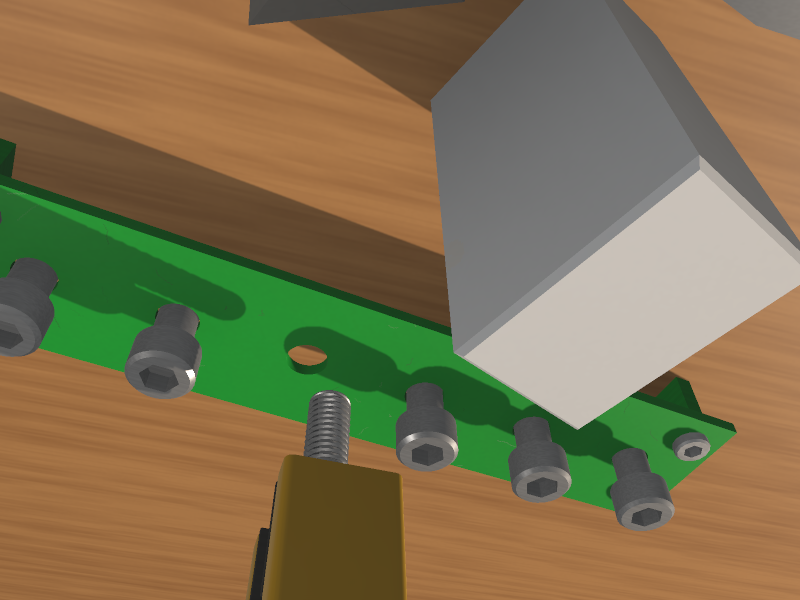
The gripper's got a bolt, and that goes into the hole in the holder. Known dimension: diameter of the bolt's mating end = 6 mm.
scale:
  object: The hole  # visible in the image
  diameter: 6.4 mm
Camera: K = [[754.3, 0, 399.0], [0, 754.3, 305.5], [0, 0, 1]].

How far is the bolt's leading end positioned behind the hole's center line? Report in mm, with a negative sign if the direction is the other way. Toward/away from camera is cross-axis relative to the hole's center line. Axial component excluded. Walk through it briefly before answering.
Tip at (330, 403), hole at (307, 360)
Gap along the axis ≈ 9.9 mm
Pushed straight in, it lands at (334, 353)
Its miss has a component of 8.8 px toward the viewer
Scale that way ≈ 4.67 px/mm
Offset = 8.8 / 4.67 = 1.9 mm
=> -1.9

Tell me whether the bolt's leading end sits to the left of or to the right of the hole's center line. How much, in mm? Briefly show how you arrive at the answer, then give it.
Tip at (330, 403), hole at (307, 360)
Gap along the axis ≈ 9.9 mm
Pushed straight in, it lands at (334, 353)
Its miss has a component of 26.3 px to the right
Scale that way ≈ 6.63 px/mm
Offset = 26.3 / 6.63 = 4.0 mm
=> 4.0 mm right

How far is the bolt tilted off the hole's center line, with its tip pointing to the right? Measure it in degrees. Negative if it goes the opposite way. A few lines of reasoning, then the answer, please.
Tip at (330, 403)
10 mm back along its center line: (325, 460)
If it were straight, that would be at (325, 460)
The difference has a component of 0.0 px to the left
At about 7.65 px/mm, that's 0.0 / 7.65 = 0.0 mm
Its tail end leans asin(0.0 / 10) = 0° that way
=> 0
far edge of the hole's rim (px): (305, 374)
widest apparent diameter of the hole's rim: 42 px
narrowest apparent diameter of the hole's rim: 29 px
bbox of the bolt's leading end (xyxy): [309, 389, 350, 416]
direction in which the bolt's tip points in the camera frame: [-0.01, -0.66, 0.75]
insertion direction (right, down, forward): [-0.01, -0.66, 0.76]
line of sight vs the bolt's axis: 48°
